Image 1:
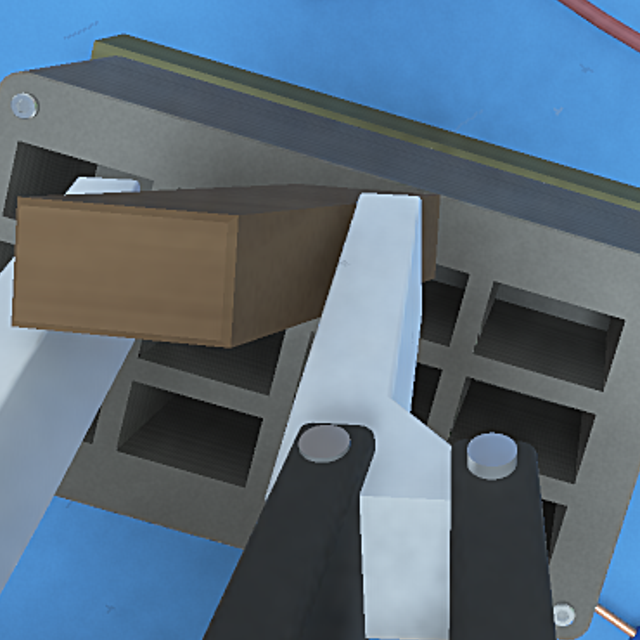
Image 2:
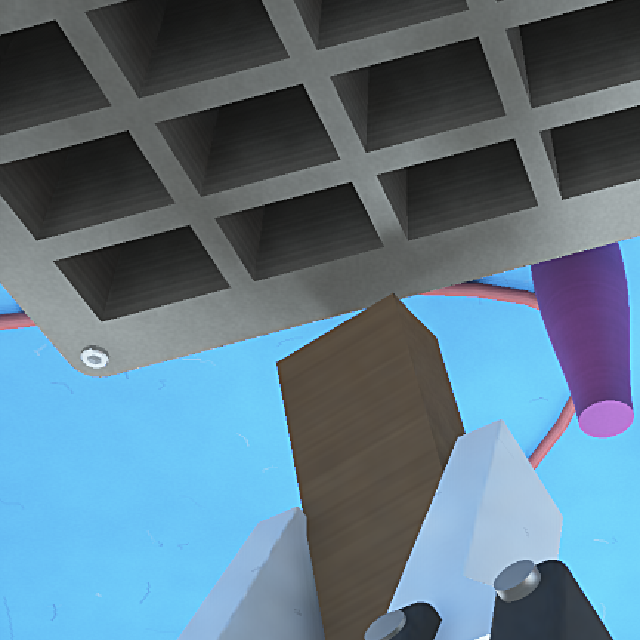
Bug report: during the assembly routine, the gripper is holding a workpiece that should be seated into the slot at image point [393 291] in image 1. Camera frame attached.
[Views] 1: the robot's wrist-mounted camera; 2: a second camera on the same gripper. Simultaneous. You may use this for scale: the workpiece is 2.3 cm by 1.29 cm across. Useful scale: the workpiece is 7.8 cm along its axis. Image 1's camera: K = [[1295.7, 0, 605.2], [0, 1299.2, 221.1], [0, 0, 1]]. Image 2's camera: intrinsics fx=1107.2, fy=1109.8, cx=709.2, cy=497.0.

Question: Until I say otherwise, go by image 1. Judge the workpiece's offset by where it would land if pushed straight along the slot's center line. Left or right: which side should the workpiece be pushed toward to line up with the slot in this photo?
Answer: right
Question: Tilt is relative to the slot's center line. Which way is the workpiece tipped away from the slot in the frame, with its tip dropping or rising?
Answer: dropping
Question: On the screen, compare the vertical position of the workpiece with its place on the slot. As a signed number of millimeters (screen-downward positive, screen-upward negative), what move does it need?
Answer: +13.9 mm
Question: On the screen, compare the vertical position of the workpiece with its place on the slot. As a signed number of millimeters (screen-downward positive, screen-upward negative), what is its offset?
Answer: -13.9 mm
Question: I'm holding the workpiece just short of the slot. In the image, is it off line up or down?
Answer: up
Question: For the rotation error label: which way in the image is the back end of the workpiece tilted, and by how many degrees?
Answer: Left, 7°
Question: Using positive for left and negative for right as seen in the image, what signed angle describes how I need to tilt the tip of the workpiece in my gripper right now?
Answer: 7°
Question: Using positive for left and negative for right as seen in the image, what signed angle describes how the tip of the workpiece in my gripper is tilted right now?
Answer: -7°
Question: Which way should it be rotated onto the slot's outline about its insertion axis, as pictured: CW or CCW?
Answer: CW
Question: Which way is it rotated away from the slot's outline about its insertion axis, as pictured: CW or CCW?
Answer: CCW
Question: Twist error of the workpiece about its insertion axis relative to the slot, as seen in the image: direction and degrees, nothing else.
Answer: counterclockwise 13°
